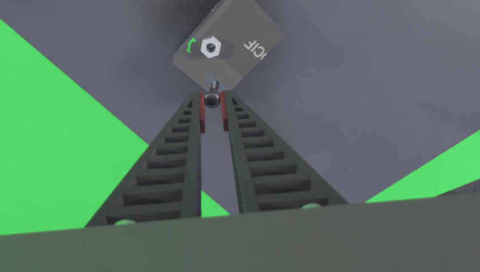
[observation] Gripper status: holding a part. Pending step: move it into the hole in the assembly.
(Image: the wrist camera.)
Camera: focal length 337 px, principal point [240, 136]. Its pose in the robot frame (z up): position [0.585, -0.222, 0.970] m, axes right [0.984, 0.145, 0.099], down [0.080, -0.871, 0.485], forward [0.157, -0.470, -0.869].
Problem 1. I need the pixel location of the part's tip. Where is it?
[216, 84]

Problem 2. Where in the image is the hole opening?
[210, 47]

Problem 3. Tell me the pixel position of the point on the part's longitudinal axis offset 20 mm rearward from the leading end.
[212, 99]

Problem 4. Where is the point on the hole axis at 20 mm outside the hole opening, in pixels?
[211, 56]

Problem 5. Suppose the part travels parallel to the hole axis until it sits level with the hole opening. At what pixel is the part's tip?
[213, 55]

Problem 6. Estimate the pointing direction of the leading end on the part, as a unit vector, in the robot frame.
[0.12, 0.01, -0.99]

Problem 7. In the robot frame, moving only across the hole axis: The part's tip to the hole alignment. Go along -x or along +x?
-x

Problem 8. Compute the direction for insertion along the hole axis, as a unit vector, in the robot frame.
[0.00, 0.00, -1.00]

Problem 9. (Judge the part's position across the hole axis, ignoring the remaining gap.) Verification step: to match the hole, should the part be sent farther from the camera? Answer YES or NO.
NO

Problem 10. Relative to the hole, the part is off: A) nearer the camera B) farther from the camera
B

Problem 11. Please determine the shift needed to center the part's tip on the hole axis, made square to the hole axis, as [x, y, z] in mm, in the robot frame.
[-2.0, 5.1, 0.0]

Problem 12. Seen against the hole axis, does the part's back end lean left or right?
Left

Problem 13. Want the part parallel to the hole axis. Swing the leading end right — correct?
No

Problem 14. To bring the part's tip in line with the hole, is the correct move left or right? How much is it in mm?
Left, 0.9 mm

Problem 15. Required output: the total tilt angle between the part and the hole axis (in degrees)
7°
